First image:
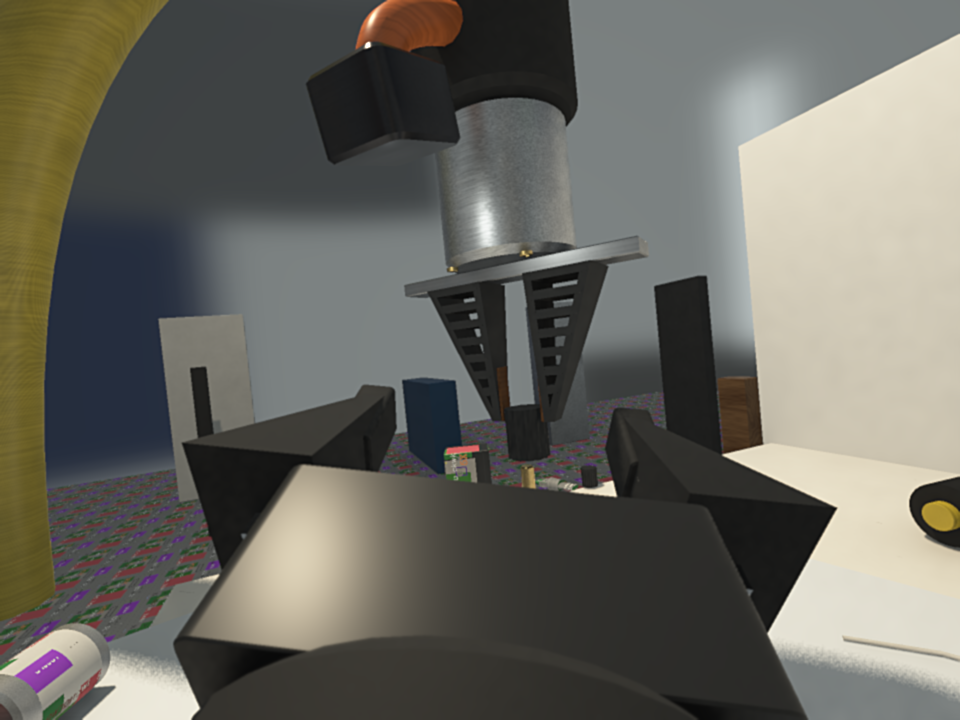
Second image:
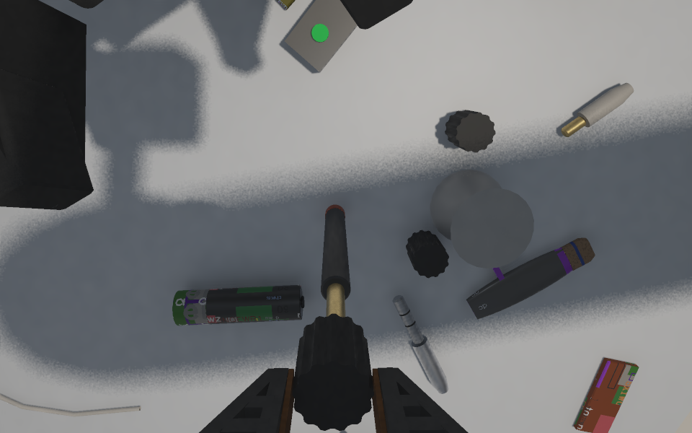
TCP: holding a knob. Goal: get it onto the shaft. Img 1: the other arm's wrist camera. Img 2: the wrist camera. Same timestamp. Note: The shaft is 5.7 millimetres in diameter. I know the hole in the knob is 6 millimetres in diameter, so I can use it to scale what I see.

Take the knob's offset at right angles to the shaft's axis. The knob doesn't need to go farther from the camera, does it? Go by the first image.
No, it doesn't.
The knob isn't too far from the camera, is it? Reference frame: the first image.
Yes, it is.
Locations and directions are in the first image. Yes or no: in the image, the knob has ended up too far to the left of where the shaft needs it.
No
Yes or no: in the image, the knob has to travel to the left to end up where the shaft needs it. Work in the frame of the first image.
Yes
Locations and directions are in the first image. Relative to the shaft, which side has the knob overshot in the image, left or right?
Right
